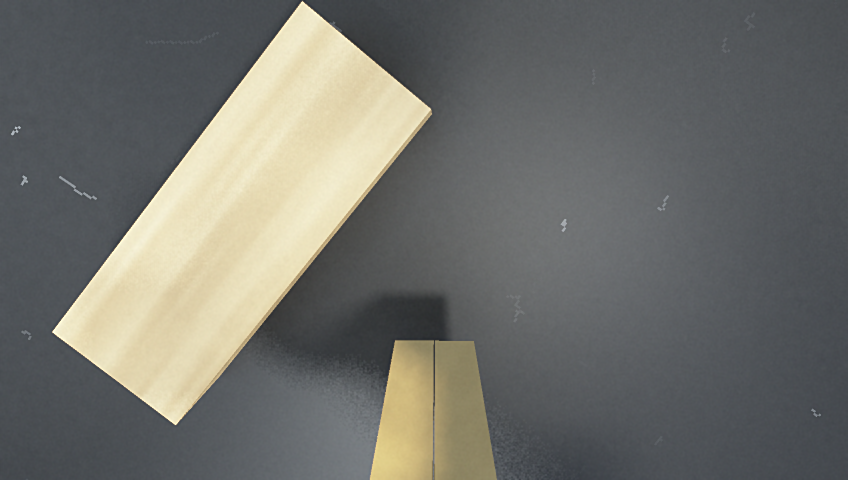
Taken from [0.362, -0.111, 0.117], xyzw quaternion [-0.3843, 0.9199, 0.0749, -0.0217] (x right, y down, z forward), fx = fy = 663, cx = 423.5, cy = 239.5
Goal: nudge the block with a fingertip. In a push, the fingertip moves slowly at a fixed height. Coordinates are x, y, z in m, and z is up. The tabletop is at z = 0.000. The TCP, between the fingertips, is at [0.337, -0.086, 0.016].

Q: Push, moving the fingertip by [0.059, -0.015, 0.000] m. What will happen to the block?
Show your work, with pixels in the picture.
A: The push goes from [434, 366] to [226, 24].
In the picture, it goes mostly up.
The center of mass is at [254, 215]. Projected to the push's height, it's at [244, 220].
The push's line passes right of the center of mass.
Pushing up, right of the center of mass, turns it counterclockwise.
Answer: It slides, and turns counterclockwise by about 50° (seen from above).
